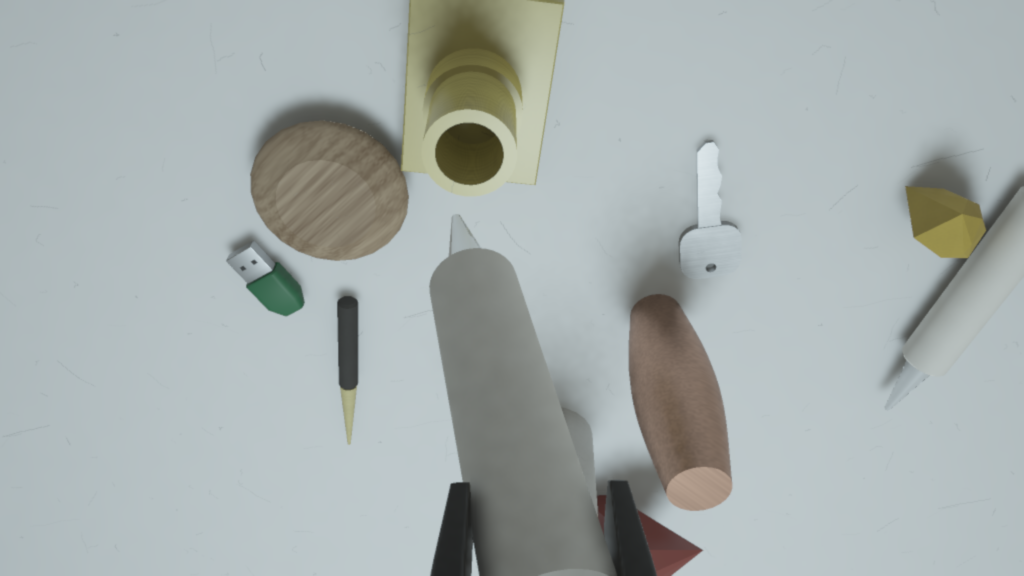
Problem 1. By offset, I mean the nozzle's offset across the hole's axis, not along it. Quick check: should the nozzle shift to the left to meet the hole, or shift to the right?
It should shift to the right.
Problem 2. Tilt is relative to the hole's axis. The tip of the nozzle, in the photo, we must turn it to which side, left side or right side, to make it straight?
right
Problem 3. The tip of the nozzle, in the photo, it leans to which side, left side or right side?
left
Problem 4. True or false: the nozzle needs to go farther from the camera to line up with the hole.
True
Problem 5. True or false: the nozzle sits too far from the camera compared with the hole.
False
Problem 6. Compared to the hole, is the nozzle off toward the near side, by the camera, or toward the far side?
Toward the near side, 1 mm.
